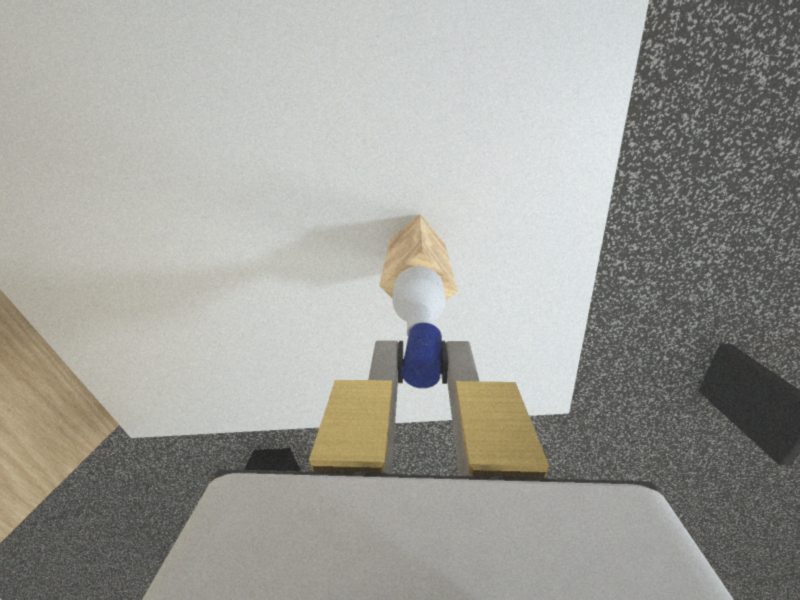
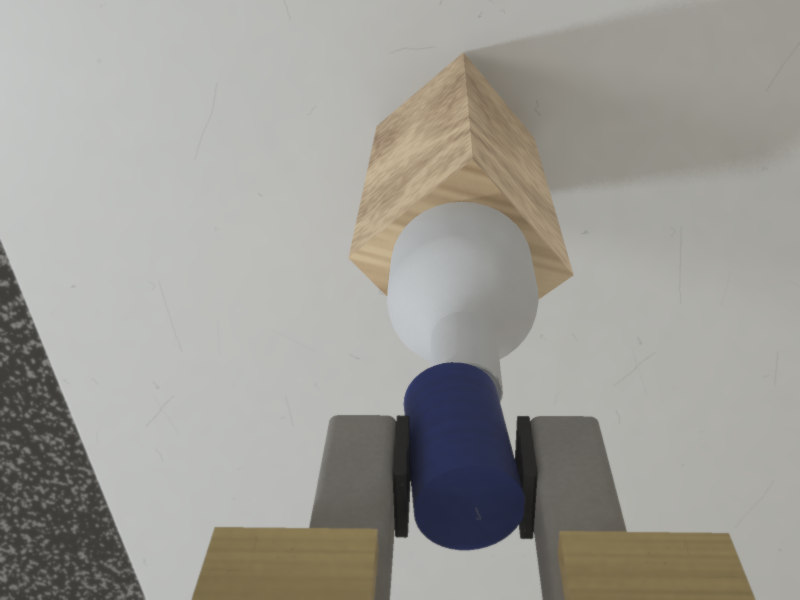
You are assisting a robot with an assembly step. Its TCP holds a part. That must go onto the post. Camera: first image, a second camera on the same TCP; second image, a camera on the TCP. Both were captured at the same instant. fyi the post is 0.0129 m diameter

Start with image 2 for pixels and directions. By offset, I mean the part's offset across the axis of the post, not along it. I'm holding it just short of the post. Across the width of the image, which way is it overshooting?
To the left.

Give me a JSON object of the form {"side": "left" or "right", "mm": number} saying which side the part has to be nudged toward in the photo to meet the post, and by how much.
{"side": "right", "mm": 2.7}

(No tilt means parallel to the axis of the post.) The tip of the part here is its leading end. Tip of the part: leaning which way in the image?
Left
